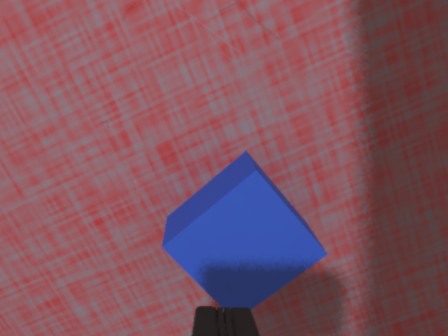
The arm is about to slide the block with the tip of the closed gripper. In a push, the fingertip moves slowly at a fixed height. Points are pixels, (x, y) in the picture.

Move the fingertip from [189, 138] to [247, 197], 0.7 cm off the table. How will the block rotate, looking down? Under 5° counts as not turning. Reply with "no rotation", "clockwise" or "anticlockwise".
clockwise
